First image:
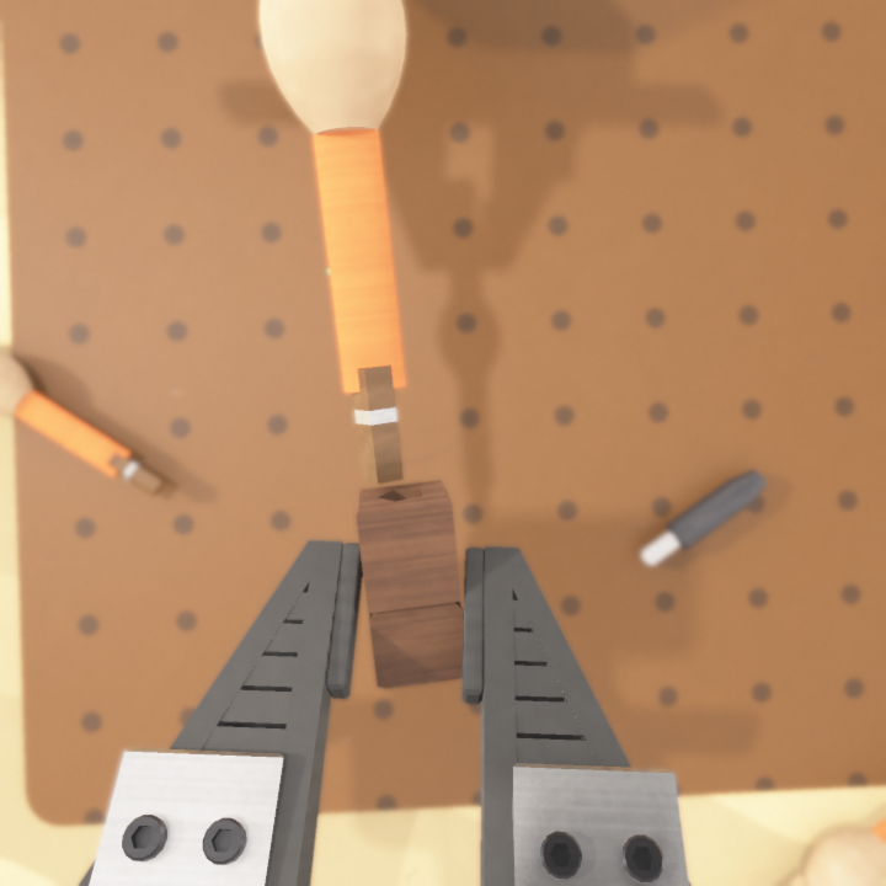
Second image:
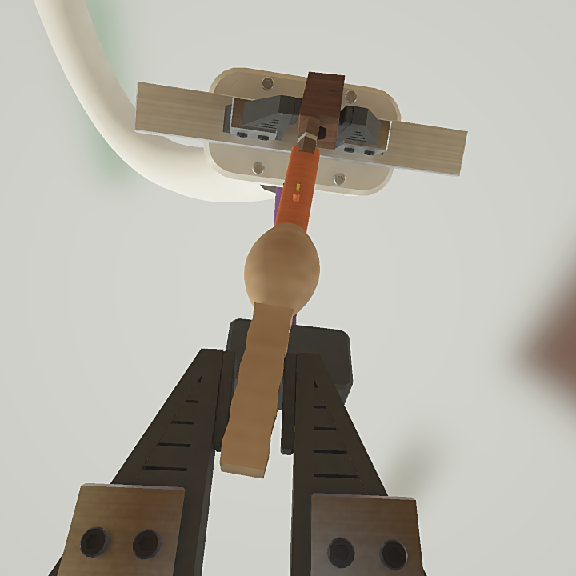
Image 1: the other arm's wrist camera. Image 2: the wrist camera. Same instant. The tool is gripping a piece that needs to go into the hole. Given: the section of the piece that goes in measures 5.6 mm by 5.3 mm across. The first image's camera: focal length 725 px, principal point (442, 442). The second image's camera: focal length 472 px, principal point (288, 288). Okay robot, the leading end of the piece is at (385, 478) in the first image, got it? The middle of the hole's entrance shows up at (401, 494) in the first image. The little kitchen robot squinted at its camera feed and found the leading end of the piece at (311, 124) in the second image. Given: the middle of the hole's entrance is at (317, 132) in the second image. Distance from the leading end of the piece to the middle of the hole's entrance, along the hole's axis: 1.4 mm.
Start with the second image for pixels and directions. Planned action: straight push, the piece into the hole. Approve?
No. Turn the piece 2° anticlockwise, as seen from its back end. Move the piece 2.2 mm to the right and 3.6 mm away from the viewer. Then slide it straight in.
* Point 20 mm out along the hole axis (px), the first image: (384, 337)
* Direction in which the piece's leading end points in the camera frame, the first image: [0.10, 0.98, 0.19]
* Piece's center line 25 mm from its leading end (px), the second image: (299, 181)
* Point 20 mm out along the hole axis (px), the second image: (309, 177)
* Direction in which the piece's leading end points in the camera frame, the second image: [0.15, -0.80, 0.58]
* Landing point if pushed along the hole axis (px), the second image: (312, 121)
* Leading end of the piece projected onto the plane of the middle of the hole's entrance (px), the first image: (386, 489)
